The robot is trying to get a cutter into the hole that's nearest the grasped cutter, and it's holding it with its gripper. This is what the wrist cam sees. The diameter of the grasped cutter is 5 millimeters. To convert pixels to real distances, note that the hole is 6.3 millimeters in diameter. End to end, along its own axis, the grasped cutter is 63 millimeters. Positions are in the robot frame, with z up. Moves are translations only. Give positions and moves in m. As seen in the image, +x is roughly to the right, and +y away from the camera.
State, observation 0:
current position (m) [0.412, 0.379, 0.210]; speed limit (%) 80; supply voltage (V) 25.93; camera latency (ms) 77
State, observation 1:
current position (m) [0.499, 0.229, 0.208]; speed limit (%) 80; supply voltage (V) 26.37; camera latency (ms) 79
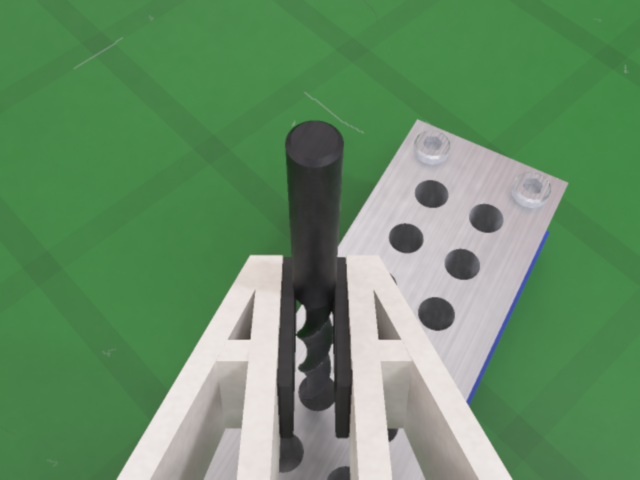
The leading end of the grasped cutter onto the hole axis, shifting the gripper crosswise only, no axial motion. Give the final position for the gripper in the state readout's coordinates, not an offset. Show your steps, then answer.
Now at [0.499, 0.229, 0.208]
Move by [0.001, 0.000, 0.000]
x: 0.499 + 0.001 = 0.500
y: 0.229 + 0.000 = 0.229
z: 0.208 + 0.000 = 0.208
Answer: [0.500, 0.229, 0.208]
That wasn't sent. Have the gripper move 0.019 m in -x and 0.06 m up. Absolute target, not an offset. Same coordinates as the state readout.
[0.480, 0.229, 0.268]
